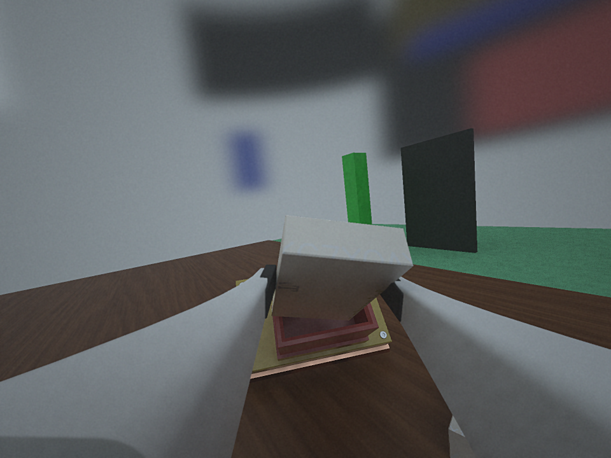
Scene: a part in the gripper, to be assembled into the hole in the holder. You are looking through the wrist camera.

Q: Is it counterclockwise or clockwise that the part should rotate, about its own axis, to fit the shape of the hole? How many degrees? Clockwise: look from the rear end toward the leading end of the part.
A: counterclockwise, 12°
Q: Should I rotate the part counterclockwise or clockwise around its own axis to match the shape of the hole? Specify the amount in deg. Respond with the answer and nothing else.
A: counterclockwise, 12°
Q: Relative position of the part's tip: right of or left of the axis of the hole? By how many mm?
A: left, 8.1 mm
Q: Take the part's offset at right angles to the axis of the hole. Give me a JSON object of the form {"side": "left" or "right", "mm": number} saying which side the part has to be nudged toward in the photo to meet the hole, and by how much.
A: {"side": "right", "mm": 8.1}
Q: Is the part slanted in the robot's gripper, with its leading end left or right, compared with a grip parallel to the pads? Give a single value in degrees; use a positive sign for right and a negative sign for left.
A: -8
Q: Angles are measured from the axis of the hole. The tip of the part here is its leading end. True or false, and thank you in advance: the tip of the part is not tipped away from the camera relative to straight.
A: True
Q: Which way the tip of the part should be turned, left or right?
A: It should be turned to the right.
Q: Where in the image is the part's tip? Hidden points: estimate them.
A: (310, 304)
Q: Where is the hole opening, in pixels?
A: (323, 309)
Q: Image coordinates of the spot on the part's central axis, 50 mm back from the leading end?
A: (333, 265)
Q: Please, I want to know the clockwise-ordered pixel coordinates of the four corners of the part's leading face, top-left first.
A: (274, 289), (345, 295), (347, 319), (272, 315)
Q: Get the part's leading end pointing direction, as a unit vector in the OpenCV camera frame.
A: [-0.16, 0.57, 0.80]
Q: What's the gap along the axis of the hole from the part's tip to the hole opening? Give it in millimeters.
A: 9.6 mm
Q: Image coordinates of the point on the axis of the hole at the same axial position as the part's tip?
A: (325, 305)
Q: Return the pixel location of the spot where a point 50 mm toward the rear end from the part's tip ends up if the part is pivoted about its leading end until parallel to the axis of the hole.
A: (319, 267)
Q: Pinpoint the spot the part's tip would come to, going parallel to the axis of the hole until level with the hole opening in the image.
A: (309, 309)
